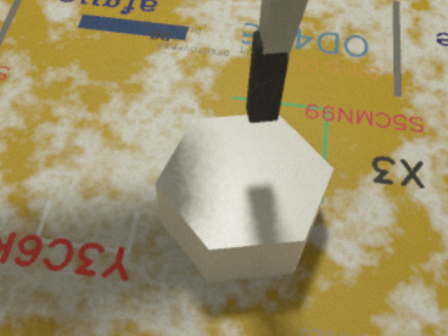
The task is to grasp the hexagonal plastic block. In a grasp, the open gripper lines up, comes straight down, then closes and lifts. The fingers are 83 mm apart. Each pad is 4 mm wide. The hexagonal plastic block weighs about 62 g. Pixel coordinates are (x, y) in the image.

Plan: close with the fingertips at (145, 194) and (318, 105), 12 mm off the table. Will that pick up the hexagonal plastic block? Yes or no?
No
